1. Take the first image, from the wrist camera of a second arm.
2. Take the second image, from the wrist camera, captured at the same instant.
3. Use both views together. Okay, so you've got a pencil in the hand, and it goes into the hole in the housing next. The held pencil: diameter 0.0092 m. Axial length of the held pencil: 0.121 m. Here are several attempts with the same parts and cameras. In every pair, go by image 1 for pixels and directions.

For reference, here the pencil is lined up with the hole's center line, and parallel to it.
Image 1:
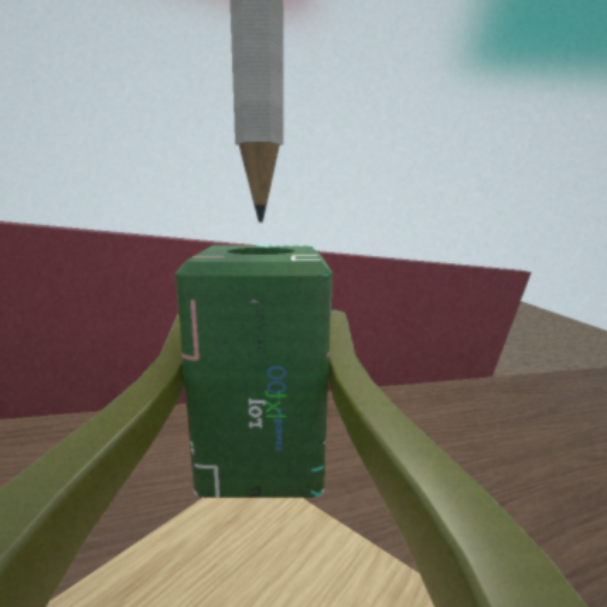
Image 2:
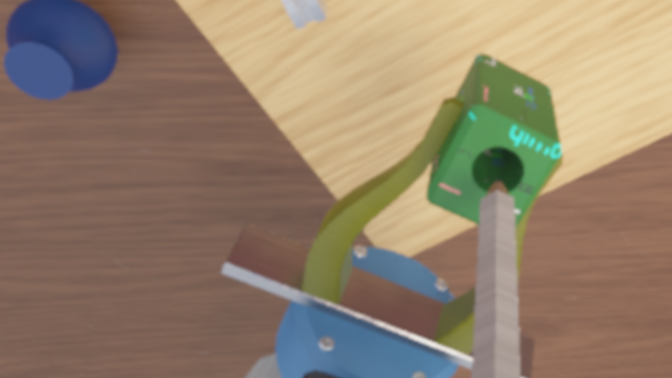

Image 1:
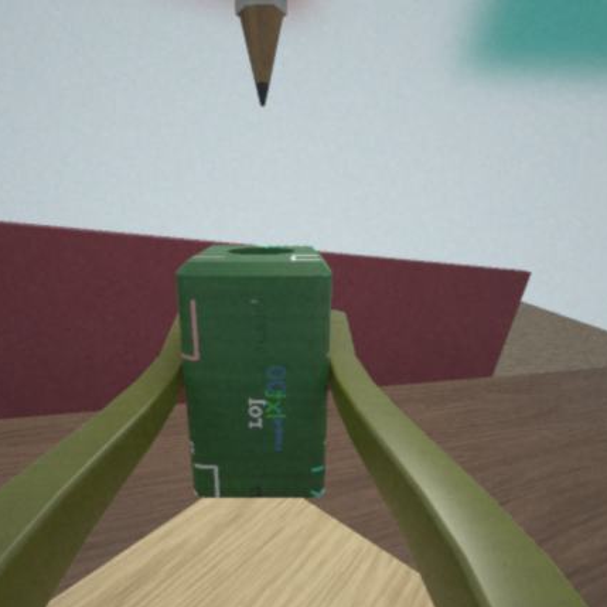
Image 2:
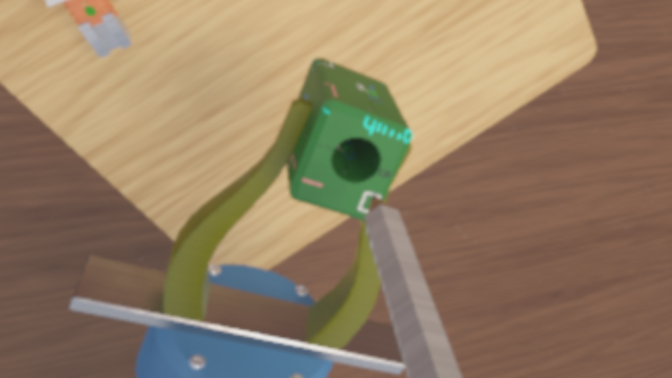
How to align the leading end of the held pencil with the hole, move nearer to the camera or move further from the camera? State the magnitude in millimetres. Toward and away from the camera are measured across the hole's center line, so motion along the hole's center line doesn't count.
1.5 mm nearer
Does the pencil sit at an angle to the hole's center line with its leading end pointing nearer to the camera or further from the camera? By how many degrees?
0°
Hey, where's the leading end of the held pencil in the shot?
x=262, y=106
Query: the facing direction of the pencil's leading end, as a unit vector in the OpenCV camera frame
[0.00, 0.95, 0.32]

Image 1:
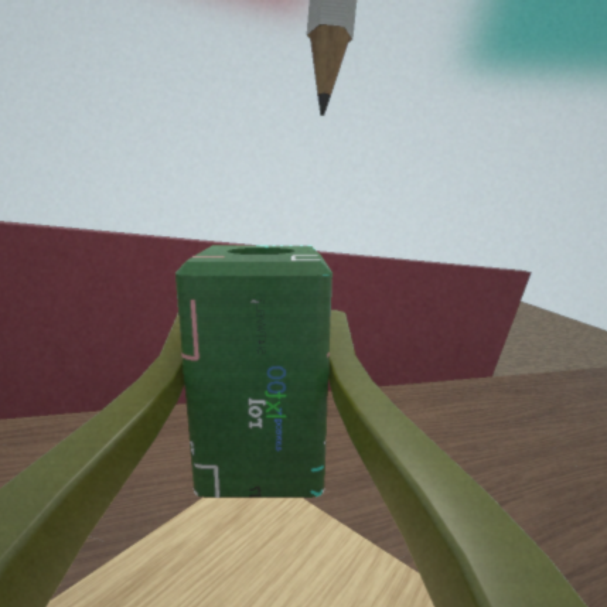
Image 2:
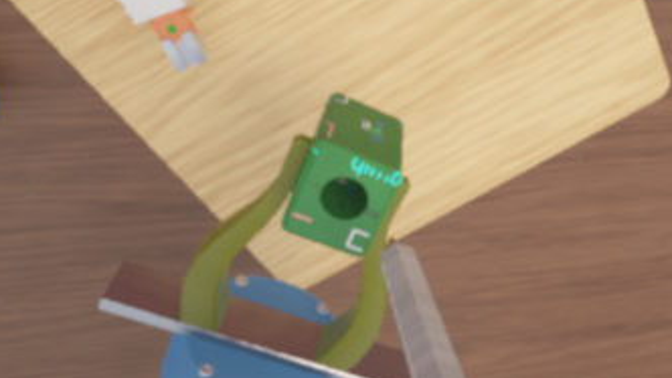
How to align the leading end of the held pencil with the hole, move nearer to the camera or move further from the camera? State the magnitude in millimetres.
7.0 mm nearer
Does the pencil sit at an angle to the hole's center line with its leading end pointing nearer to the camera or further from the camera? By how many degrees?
10° nearer
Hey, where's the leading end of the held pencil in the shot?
x=322, y=115
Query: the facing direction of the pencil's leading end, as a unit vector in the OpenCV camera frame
[-0.09, 0.99, 0.14]

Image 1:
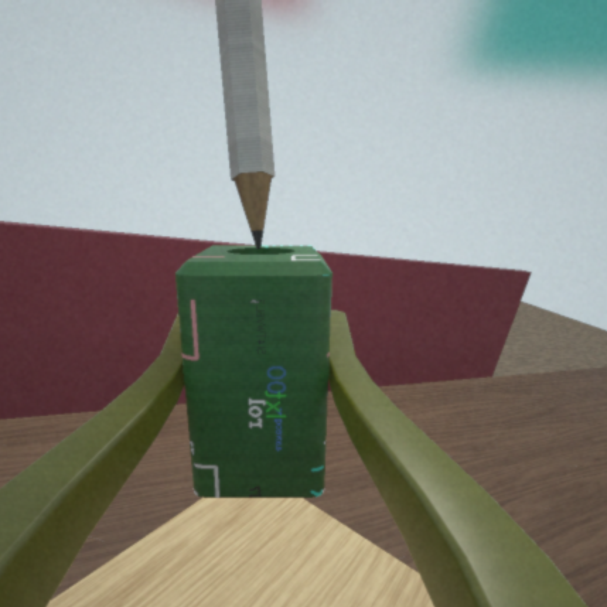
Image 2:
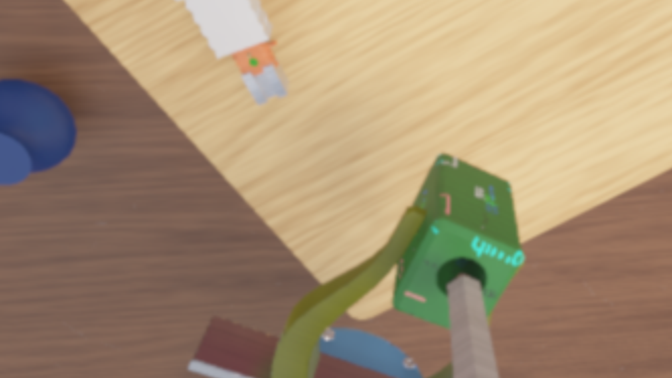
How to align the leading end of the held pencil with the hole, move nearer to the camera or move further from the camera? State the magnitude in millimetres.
1.5 mm nearer
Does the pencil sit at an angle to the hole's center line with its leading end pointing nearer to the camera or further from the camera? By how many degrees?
14° nearer
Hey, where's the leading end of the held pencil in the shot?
x=258, y=248
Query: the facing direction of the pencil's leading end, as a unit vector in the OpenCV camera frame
[0.08, 0.99, 0.08]

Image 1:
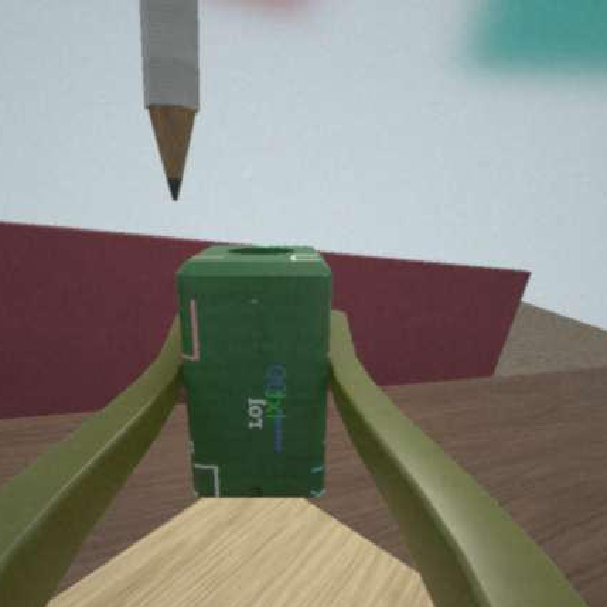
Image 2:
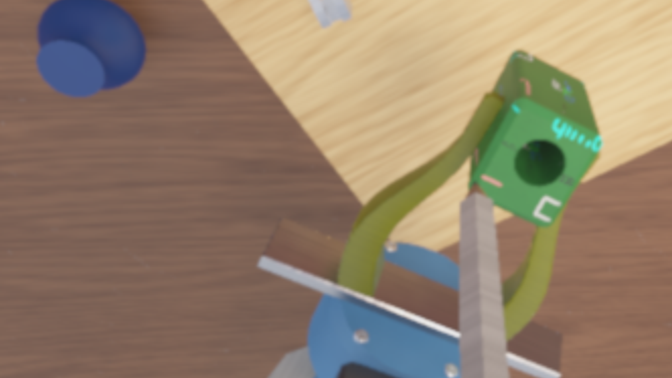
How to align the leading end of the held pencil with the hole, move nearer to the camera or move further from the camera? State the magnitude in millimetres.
6.4 mm further
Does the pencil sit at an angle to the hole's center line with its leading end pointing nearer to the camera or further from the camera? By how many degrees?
1° nearer
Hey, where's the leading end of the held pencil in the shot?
x=175, y=200
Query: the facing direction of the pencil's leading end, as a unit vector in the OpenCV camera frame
[-0.05, 0.96, 0.29]

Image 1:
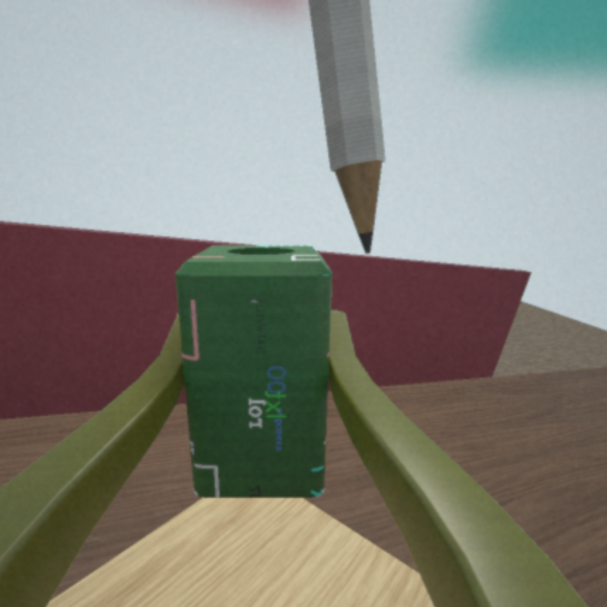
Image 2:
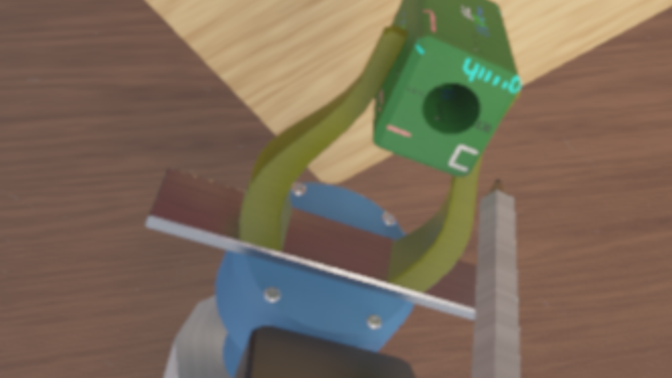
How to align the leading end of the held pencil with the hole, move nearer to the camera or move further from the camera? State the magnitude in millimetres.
12.0 mm further
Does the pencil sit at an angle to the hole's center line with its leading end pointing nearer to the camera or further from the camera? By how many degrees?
4° nearer
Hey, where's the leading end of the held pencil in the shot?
x=368, y=253
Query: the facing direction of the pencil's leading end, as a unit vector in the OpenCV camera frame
[0.16, 0.96, 0.23]
